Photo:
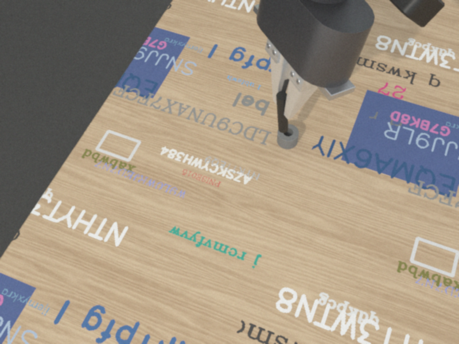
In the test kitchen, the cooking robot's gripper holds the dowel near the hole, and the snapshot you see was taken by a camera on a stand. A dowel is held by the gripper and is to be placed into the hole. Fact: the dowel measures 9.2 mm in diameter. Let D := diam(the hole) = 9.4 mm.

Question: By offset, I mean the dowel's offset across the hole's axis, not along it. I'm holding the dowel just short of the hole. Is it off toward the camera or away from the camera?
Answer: It's off toward the camera.
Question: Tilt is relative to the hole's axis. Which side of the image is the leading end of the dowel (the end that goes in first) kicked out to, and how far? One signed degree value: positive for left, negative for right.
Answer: -4.1°
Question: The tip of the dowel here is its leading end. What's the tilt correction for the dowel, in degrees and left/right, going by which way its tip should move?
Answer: 4.1° left
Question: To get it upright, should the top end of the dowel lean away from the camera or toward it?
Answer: away
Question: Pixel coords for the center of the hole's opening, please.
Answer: (288, 132)
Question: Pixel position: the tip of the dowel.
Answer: (283, 128)
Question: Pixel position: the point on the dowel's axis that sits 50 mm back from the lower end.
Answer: (281, 96)
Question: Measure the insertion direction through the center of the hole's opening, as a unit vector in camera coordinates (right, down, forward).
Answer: [0.02, 0.51, 0.86]
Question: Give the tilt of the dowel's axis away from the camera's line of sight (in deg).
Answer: 31.5°
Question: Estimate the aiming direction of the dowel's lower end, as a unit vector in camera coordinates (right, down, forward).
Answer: [0.10, 0.45, 0.89]
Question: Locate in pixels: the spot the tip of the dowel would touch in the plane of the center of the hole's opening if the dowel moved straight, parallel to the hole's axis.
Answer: (282, 140)
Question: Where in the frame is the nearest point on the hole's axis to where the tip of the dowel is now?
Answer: (289, 119)
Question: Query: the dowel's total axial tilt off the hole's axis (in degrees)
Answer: 5.8°
